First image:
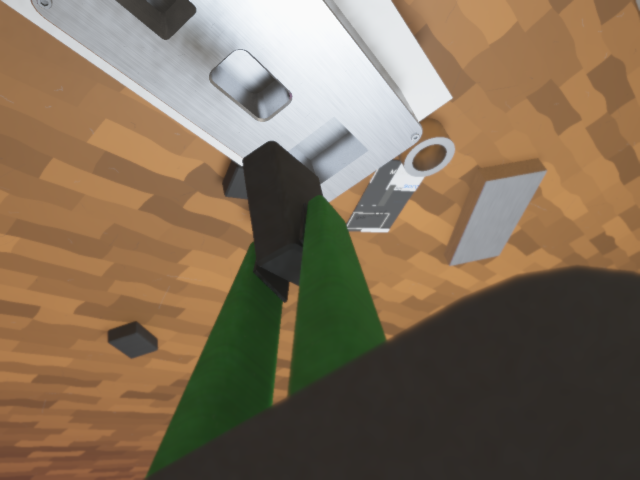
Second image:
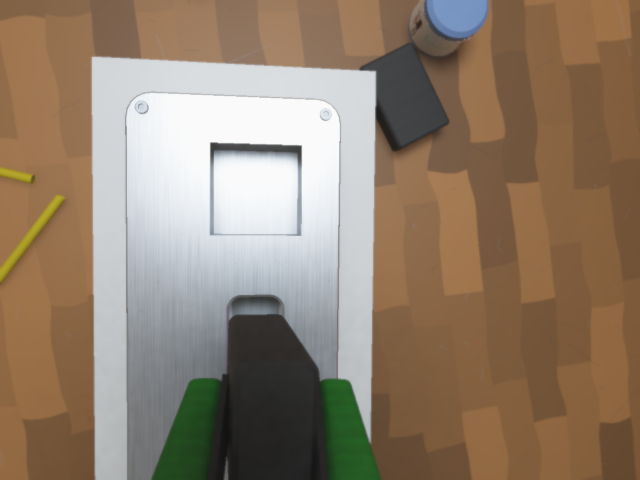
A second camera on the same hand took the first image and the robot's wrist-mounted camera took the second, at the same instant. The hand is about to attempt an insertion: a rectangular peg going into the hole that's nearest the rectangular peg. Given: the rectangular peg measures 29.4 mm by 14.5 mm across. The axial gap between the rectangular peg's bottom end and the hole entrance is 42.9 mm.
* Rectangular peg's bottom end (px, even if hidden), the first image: (281, 168)
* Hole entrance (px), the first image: (252, 88)
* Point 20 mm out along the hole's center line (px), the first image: (261, 120)
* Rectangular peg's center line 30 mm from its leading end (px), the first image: (295, 236)
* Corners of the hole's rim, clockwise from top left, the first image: (207, 77), (240, 47), (294, 98), (262, 123)
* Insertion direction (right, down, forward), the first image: [-0.25, -0.78, 0.57]
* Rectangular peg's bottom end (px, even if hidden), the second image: (255, 370)
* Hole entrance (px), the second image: (255, 345)
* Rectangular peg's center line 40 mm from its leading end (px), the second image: (273, 441)
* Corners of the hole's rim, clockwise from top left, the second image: (229, 297), (281, 297), (281, 391), (229, 392)
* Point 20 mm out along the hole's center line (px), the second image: (255, 361)
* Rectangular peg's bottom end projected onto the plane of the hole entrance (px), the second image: (255, 332)
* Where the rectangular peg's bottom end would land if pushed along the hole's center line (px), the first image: (259, 94)
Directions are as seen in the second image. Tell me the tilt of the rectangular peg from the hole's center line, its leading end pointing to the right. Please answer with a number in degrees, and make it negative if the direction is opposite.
-4
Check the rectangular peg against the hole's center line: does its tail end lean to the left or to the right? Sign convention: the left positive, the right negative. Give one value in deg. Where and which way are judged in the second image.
-4
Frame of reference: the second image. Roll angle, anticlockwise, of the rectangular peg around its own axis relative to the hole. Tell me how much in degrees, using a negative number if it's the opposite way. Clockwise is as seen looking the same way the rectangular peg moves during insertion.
-1
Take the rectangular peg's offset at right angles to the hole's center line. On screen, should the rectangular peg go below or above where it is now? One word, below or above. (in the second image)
below
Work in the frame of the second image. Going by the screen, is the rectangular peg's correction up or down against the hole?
The correction is down on the screen.
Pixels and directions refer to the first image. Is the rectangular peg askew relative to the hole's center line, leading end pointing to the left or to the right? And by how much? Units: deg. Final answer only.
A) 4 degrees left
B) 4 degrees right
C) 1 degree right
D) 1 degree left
B
